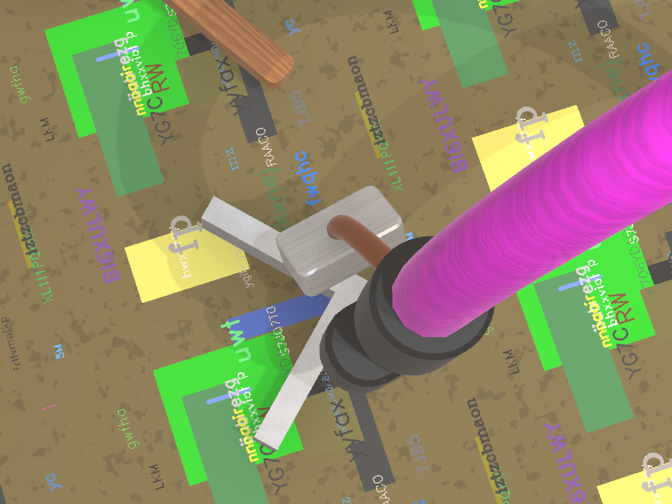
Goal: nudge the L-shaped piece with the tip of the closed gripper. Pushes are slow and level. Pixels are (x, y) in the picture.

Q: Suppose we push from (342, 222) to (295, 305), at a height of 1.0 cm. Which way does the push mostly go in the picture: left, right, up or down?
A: down

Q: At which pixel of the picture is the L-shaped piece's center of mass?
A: (294, 310)

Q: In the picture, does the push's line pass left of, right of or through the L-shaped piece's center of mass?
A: Through it

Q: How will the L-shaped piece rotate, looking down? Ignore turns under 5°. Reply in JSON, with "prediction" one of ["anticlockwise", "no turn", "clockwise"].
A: {"prediction": "no turn"}
